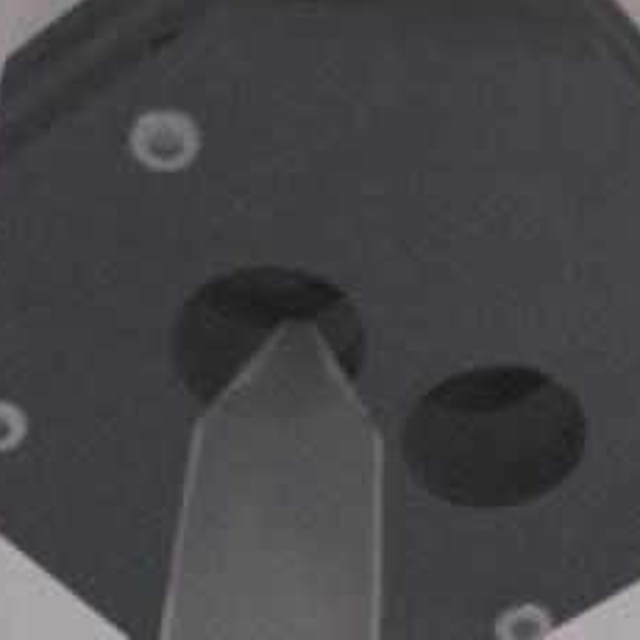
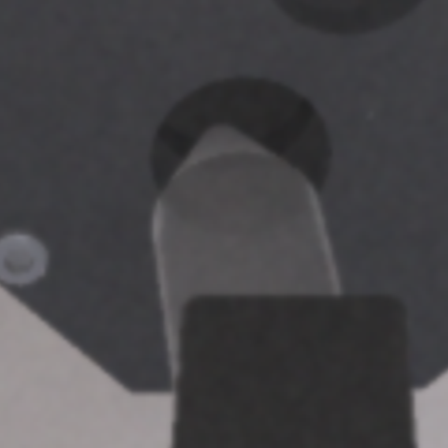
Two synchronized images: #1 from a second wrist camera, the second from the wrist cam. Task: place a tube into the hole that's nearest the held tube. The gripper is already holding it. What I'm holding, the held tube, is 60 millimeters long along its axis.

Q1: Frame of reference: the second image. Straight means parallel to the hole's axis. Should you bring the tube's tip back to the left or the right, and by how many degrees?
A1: The right, 1.5°
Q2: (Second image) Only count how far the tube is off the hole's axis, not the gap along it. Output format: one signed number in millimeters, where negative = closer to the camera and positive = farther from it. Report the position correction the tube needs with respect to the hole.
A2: 3
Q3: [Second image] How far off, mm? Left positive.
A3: 2 mm
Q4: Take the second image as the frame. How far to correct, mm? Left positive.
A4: -2 mm
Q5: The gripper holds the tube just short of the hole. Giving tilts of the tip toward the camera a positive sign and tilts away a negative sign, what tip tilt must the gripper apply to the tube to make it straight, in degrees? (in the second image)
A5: -4.3°
